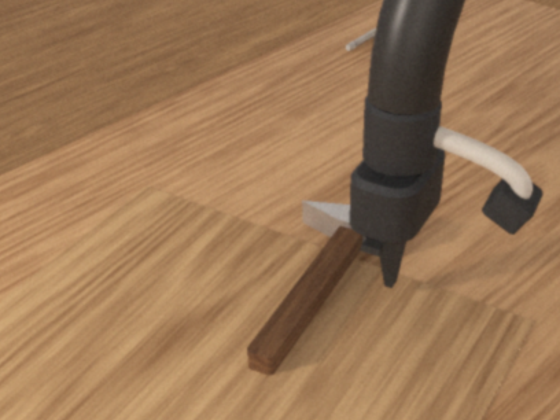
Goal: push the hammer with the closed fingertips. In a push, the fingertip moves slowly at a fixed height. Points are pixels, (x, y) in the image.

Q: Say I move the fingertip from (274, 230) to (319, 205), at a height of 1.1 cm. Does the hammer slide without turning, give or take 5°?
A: No.
